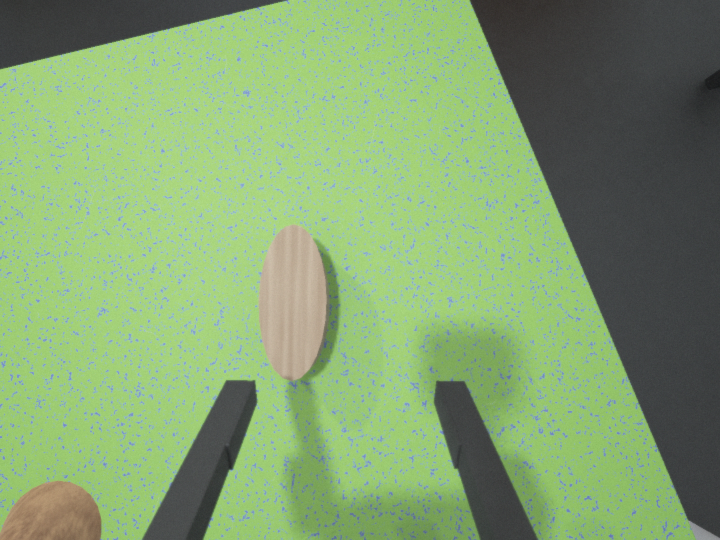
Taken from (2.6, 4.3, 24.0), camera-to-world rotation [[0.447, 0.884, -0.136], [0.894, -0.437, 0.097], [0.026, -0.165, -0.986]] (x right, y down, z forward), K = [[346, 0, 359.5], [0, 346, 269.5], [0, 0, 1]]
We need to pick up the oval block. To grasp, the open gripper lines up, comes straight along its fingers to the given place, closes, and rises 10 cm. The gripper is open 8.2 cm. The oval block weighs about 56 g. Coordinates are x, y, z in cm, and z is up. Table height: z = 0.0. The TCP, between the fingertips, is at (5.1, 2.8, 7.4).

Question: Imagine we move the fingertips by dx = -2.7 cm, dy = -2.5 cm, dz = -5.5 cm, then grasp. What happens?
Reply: It's held firmly, and lifts cleanly.

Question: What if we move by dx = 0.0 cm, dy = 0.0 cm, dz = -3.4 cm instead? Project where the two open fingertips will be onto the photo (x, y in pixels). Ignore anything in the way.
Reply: (273, 379) and (420, 380)

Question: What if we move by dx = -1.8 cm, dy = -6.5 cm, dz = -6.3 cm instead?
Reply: (175, 394) and (307, 395)

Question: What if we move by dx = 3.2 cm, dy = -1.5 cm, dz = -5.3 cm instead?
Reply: (279, 437) and (416, 437)

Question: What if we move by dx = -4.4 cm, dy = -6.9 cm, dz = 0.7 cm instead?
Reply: (64, 374) and (254, 374)

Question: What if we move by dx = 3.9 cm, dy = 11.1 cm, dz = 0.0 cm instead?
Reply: (507, 356) and (676, 357)

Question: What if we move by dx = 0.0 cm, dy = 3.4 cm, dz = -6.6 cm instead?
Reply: (330, 348) and (455, 349)

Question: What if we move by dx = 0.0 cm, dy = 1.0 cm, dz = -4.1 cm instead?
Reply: (291, 371) and (432, 371)

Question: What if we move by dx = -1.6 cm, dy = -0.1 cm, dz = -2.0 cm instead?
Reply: (252, 356) and (409, 357)
